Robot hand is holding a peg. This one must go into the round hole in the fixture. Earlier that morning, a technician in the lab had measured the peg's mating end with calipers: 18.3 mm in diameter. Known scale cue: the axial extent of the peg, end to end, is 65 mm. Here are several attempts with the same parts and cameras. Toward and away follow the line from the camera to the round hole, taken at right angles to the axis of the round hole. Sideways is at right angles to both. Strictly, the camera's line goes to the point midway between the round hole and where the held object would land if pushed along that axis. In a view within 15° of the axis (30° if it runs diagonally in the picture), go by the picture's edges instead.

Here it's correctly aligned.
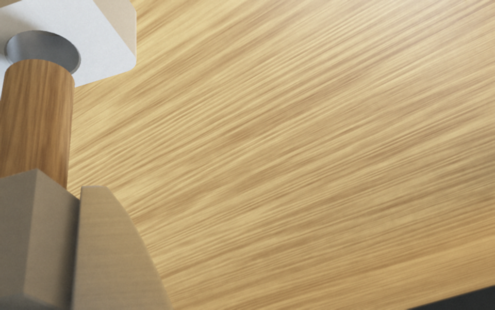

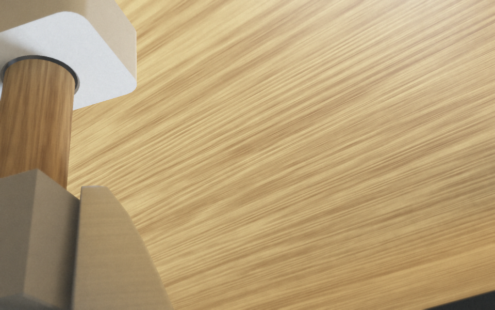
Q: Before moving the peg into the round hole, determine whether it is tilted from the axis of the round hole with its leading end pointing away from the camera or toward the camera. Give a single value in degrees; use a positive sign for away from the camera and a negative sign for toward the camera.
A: 0
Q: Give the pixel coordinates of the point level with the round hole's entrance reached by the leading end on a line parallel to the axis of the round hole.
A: (40,80)

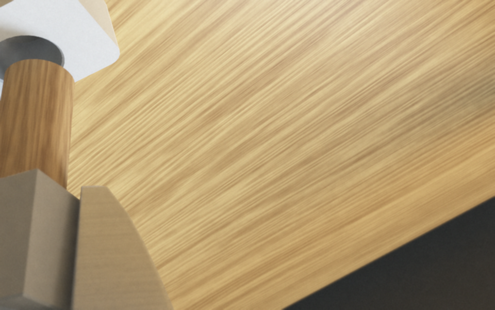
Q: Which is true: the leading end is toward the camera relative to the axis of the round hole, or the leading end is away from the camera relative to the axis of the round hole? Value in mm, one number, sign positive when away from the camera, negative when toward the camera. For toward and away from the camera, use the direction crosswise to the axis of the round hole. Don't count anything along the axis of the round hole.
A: 0.9
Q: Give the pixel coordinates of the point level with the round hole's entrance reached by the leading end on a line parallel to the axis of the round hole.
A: (36,63)

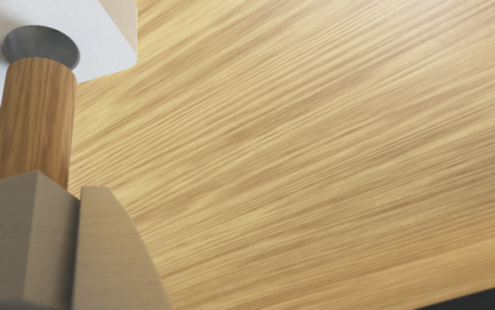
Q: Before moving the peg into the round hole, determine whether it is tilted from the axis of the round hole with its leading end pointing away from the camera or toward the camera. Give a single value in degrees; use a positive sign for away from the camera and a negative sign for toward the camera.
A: -2
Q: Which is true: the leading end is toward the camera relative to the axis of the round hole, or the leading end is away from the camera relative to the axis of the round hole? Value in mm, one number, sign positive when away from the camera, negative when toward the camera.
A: 3.2
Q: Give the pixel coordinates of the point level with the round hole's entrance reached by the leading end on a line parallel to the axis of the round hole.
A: (44,60)

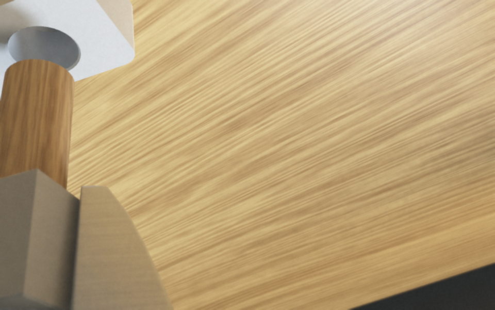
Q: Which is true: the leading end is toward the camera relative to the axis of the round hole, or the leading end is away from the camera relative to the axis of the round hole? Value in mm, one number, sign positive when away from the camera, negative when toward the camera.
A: -2.0
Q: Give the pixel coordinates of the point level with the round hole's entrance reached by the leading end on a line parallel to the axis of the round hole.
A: (42,46)

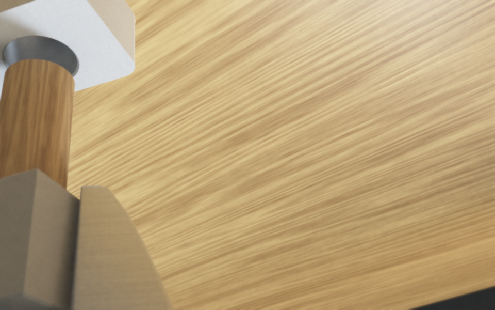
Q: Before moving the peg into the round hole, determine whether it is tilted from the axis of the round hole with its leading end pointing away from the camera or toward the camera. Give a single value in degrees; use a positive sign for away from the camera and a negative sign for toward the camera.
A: 0
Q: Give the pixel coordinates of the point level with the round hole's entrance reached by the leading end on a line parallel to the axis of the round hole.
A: (42,61)

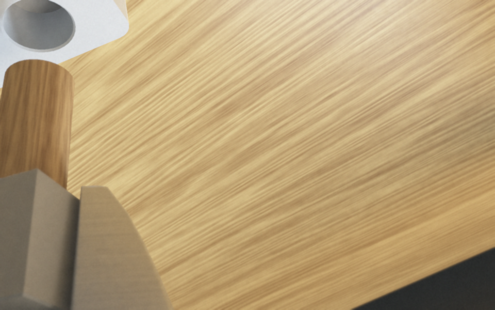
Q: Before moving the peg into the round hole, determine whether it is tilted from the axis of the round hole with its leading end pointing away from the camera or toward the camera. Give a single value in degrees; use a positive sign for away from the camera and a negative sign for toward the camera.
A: -4
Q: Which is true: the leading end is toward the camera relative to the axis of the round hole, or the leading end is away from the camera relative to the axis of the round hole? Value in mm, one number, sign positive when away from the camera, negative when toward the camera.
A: 2.2
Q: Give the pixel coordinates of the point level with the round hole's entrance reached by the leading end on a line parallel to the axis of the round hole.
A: (39,32)

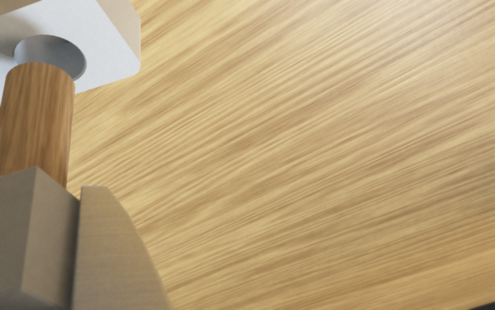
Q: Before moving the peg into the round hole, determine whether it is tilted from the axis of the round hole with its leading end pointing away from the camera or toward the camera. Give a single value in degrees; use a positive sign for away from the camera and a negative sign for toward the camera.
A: 0
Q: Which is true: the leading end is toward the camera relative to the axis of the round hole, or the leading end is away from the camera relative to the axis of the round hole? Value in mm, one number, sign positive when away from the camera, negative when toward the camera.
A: -1.1
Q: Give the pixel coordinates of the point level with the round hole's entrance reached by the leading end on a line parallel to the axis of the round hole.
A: (44,57)
